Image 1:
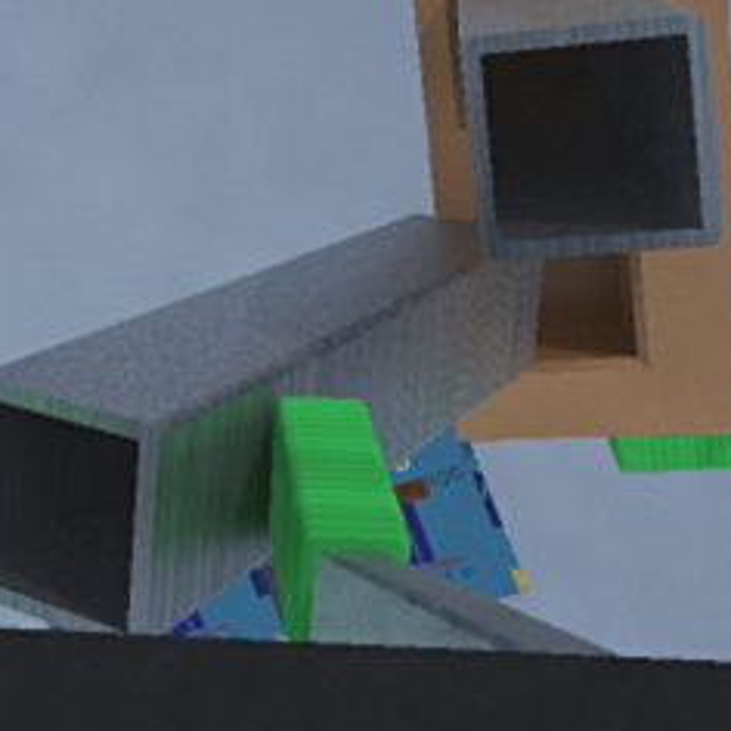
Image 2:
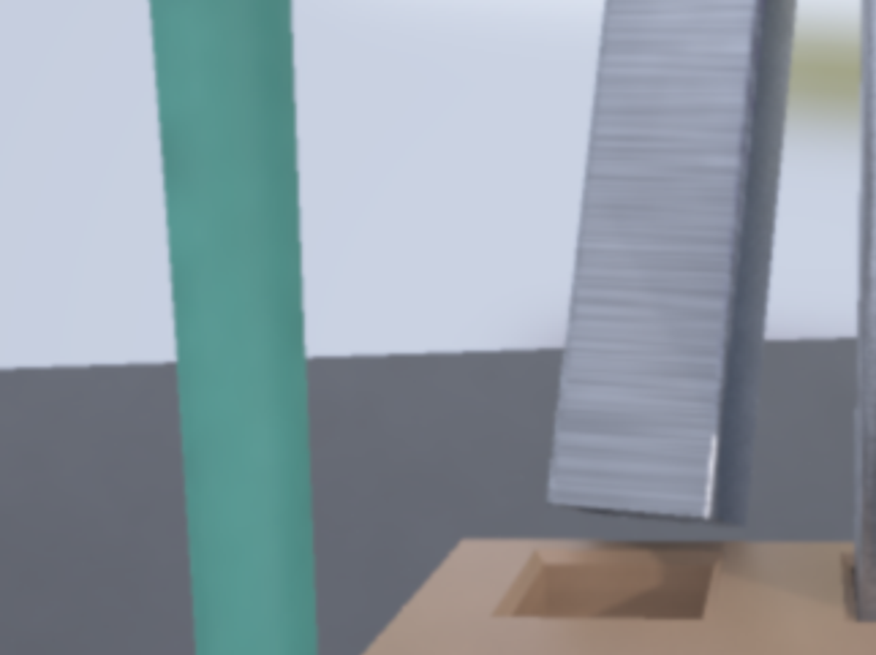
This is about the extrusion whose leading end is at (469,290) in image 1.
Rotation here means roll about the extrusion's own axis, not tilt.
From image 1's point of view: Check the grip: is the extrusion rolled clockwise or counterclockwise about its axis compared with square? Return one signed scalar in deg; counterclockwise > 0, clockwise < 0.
-2.4
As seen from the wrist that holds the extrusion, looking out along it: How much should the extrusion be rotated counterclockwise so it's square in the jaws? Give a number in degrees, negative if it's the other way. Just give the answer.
2.4
